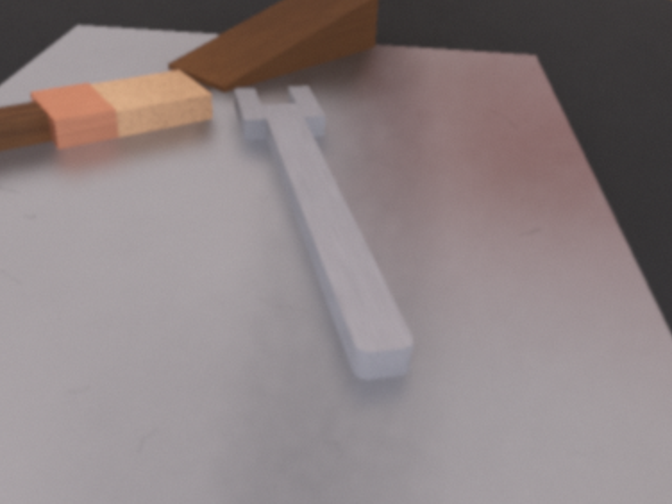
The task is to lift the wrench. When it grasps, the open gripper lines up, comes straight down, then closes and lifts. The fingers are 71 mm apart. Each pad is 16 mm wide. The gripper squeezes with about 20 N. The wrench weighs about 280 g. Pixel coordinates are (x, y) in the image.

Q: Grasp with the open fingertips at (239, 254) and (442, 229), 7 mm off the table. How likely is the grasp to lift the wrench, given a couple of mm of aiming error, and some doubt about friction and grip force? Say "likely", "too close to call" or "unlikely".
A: too close to call
